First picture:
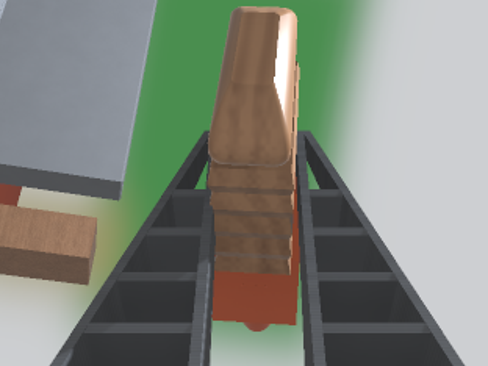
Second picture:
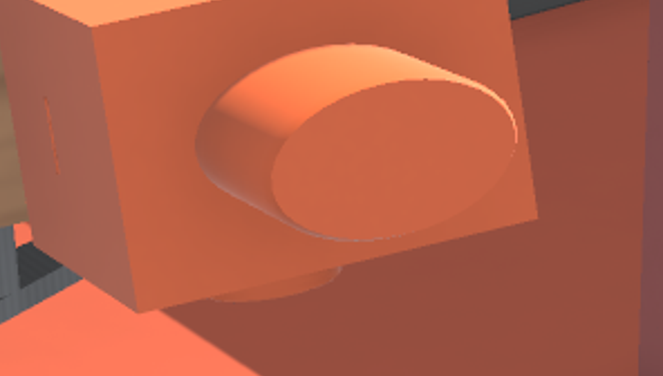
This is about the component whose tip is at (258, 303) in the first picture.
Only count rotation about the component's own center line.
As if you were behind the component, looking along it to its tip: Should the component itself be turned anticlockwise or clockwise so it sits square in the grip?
Anticlockwise
